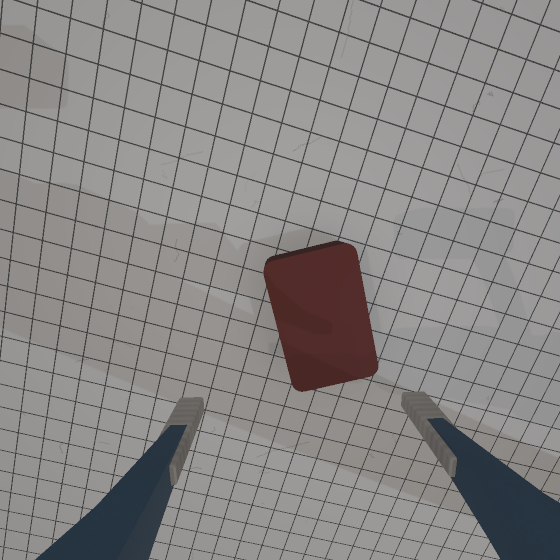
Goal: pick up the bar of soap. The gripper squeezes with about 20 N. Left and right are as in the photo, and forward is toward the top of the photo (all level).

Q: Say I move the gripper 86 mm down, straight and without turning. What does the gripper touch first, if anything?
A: The bar of soap

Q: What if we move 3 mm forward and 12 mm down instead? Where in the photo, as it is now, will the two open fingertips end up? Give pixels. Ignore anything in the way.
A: [210, 381] and [389, 376]

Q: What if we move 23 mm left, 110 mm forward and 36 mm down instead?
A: [160, 140] and [337, 137]

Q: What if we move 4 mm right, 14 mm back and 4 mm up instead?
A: [212, 442] and [411, 436]

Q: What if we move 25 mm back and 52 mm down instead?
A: [227, 387] and [360, 383]
